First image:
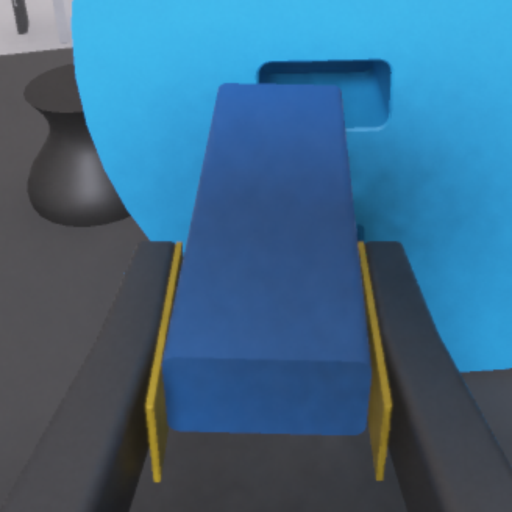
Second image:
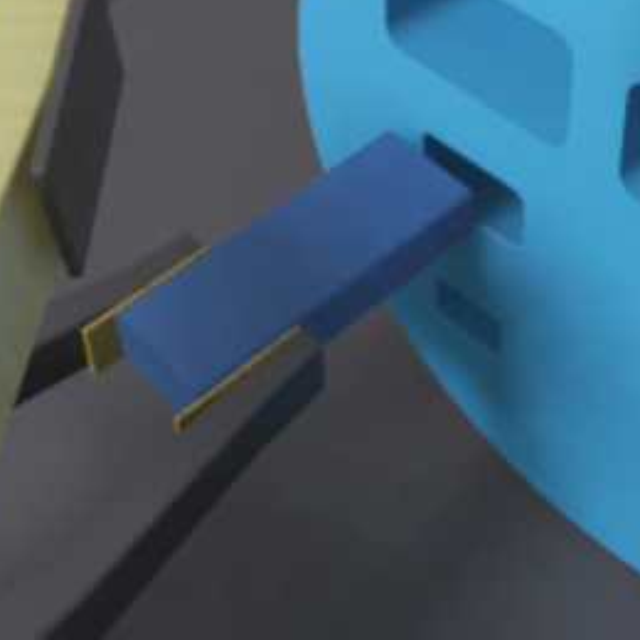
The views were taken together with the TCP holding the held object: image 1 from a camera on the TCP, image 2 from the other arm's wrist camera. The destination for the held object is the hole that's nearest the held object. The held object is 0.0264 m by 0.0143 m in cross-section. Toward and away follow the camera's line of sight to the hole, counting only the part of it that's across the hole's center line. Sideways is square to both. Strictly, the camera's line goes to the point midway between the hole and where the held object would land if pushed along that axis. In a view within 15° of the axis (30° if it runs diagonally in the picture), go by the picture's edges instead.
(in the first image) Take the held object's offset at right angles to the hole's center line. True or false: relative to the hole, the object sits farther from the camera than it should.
True
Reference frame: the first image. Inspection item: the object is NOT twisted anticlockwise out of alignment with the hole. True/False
True
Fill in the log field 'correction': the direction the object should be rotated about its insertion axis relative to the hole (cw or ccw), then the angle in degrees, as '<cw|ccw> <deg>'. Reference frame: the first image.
ccw 2
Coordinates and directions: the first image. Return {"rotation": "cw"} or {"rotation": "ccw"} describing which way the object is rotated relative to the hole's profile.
{"rotation": "cw"}
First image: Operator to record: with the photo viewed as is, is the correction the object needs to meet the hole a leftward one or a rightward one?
Rightward
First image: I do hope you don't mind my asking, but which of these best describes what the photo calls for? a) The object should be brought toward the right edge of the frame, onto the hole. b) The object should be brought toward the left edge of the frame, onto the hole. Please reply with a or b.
a
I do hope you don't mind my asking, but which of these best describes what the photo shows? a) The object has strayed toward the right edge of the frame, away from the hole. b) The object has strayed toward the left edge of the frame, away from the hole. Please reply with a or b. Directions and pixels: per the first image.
b
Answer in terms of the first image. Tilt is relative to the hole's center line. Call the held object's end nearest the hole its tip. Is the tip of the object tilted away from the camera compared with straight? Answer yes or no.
no
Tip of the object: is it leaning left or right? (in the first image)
Right.
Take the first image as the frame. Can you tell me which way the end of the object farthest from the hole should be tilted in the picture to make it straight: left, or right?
Right
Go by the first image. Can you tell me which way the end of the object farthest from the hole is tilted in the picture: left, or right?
Left
